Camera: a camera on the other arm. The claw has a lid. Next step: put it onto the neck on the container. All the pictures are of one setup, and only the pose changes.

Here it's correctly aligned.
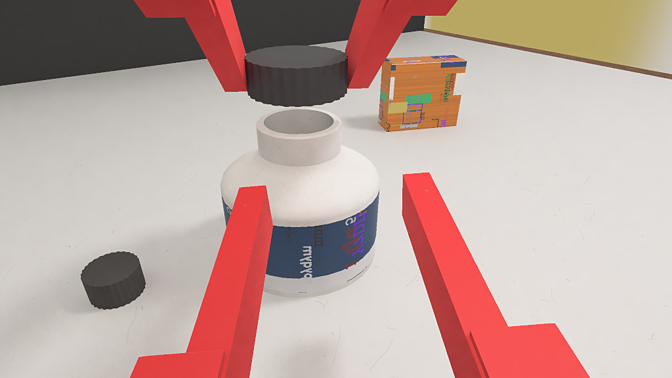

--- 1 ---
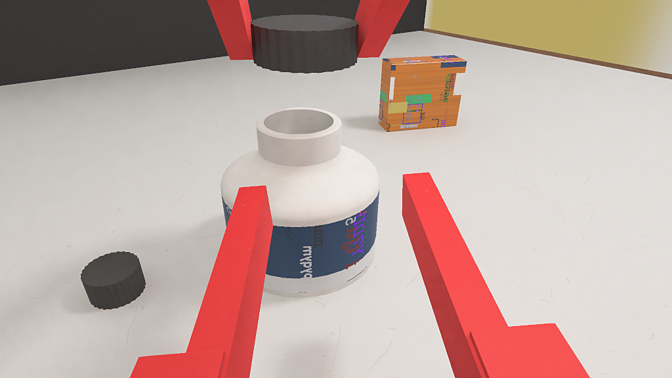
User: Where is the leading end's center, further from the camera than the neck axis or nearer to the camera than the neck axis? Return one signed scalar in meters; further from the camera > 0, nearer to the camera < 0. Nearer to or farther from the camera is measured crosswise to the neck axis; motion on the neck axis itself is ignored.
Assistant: -0.0010
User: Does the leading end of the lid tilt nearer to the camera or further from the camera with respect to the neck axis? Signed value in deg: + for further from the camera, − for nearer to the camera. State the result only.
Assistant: 0.1
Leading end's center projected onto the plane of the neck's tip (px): [307, 121]

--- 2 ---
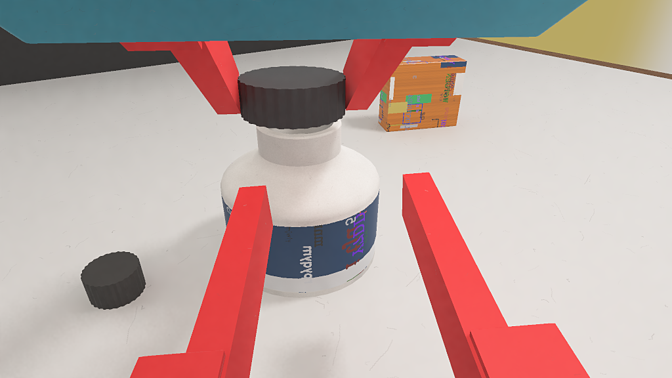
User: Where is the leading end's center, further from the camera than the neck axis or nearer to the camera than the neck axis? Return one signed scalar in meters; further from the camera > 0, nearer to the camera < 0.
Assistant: -0.0154
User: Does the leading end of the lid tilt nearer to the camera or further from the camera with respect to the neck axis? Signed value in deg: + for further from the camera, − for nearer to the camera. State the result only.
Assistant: -2.8
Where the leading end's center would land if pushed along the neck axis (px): [294, 130]

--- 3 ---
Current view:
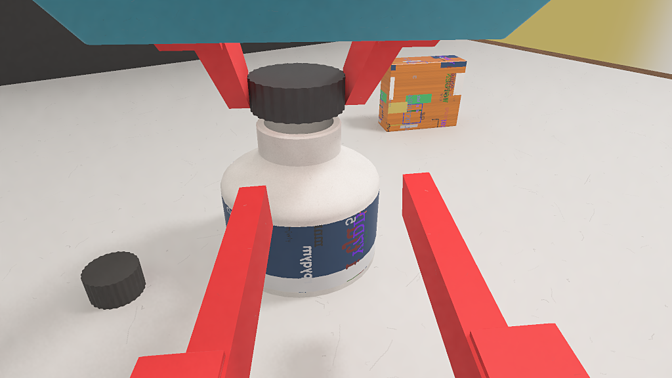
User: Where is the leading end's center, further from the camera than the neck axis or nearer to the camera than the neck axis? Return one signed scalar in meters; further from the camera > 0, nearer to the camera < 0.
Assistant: 0.0071
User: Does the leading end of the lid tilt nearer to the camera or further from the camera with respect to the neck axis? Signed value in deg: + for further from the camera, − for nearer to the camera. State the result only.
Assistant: 0.0
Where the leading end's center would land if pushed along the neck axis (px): [298, 116]

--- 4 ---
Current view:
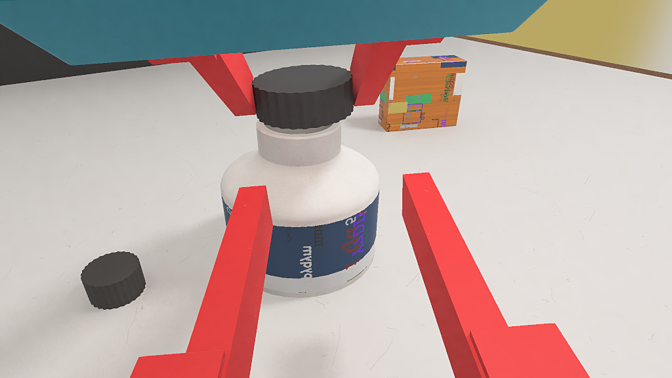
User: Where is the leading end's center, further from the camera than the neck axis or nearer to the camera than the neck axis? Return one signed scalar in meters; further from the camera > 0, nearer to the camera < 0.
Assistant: -0.0007
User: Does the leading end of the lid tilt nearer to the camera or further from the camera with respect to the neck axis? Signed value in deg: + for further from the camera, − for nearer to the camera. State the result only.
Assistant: 0.2
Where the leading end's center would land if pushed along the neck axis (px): [305, 121]

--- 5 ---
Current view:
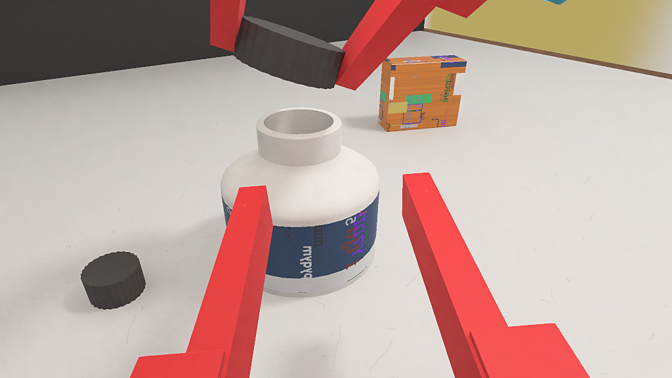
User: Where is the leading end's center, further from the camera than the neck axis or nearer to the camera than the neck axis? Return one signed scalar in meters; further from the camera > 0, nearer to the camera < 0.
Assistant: -0.0035
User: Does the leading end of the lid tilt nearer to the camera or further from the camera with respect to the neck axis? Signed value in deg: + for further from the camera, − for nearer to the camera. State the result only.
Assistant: -4.6
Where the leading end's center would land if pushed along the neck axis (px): [288, 123]

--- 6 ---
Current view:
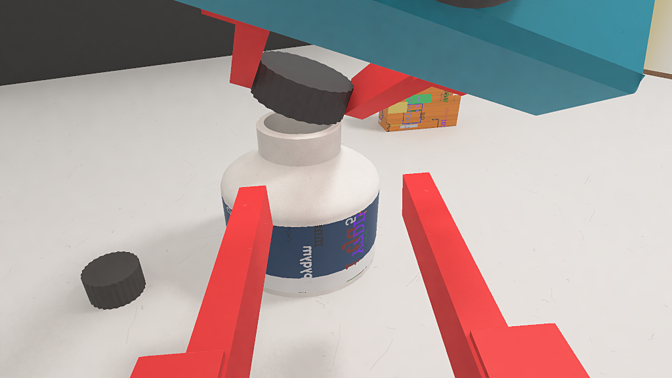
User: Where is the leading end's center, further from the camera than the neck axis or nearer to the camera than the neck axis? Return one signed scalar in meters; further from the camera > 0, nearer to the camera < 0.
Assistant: 0.0050
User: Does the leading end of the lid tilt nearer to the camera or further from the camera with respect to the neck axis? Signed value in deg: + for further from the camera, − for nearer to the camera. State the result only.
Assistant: 2.5
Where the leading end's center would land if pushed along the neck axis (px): [298, 117]
